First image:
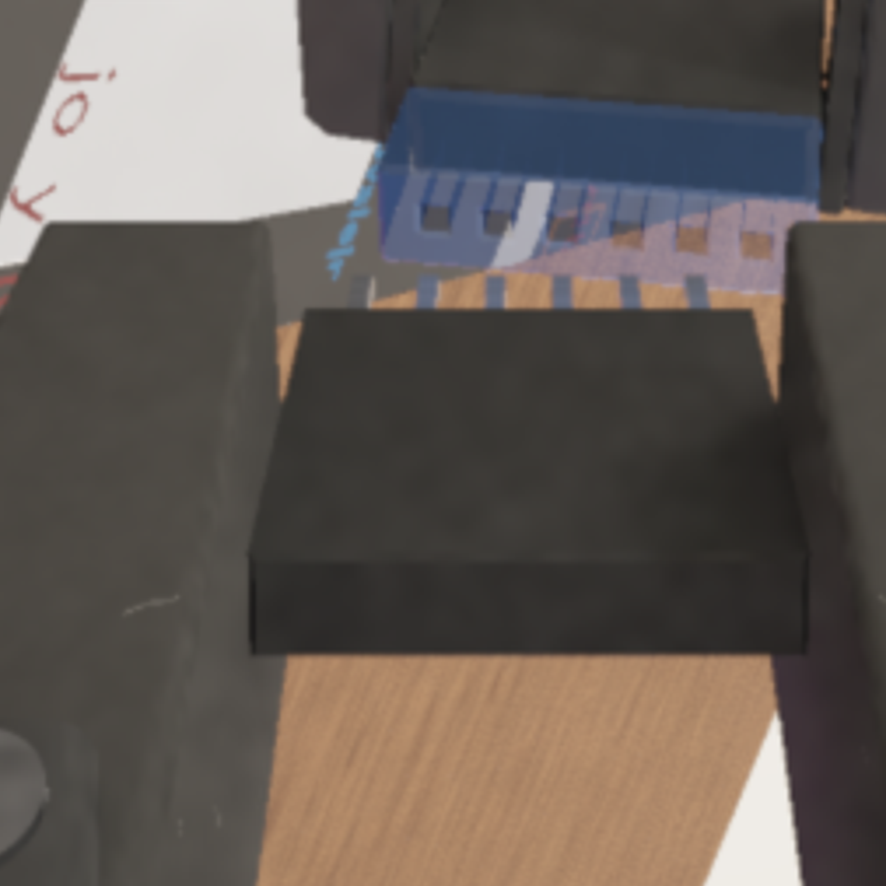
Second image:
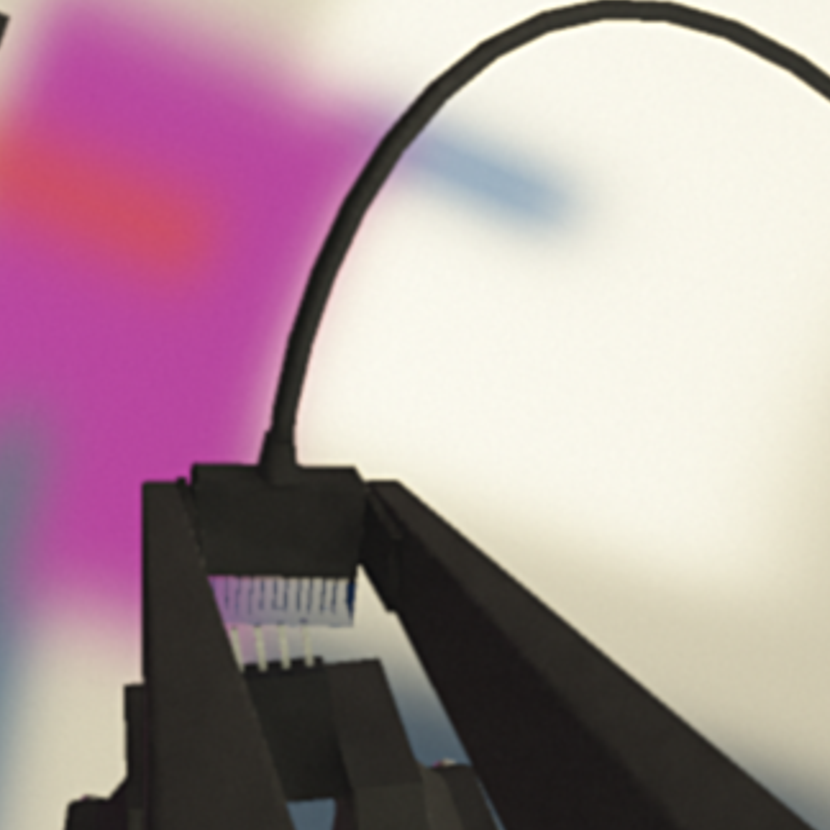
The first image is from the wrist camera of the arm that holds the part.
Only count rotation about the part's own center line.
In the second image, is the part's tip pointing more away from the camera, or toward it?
Toward
